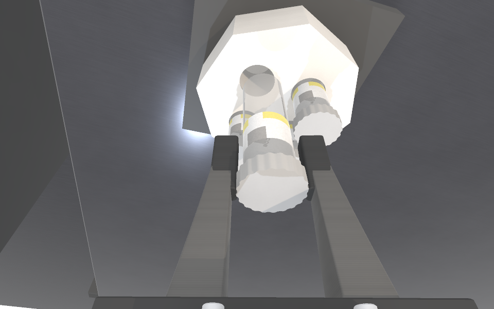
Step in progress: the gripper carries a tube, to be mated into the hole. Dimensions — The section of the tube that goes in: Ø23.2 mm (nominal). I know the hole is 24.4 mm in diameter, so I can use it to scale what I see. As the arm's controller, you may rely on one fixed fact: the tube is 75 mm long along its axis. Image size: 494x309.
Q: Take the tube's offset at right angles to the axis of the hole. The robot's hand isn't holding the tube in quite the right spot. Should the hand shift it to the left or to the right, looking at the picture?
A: It should shift it to the left.
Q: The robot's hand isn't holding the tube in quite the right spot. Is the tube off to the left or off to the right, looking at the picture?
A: It's off to the right.
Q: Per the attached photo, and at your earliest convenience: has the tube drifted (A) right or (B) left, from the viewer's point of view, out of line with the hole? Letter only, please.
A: A
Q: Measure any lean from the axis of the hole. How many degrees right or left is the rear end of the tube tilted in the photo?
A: 2° right.
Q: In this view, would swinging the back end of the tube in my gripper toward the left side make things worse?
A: No
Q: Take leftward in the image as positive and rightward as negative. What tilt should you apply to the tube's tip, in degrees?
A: -2°
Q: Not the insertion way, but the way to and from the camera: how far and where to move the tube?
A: 9 mm farther from the camera
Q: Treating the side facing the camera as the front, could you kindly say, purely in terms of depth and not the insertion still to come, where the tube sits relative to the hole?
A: In front of it
